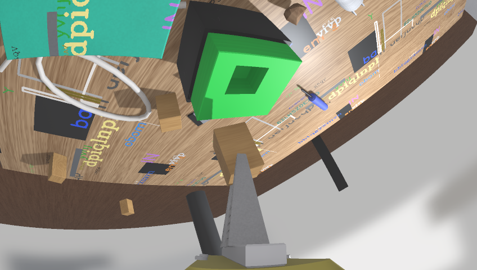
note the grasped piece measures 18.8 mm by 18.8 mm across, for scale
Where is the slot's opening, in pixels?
(246, 81)
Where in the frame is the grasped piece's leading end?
(228, 134)
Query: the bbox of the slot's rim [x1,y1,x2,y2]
[224, 65, 269, 94]
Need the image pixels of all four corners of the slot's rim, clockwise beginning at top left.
(236, 65), (269, 67), (255, 93), (224, 94)
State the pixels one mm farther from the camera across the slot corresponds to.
1.2
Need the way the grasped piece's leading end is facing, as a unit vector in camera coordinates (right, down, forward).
[-0.35, -0.81, 0.46]
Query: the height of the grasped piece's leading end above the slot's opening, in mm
12.2 mm
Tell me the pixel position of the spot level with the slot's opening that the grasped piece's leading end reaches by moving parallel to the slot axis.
(221, 118)
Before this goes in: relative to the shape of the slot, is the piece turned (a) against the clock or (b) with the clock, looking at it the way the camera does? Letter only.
a
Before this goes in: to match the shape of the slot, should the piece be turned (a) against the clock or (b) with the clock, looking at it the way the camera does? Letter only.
b
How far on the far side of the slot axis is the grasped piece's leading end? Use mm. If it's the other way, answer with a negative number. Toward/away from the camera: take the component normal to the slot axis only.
22.3
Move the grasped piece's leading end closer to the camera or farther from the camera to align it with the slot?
closer
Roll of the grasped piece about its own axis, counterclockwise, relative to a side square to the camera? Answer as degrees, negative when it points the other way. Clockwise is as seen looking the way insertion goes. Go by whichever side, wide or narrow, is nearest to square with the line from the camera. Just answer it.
-16.4
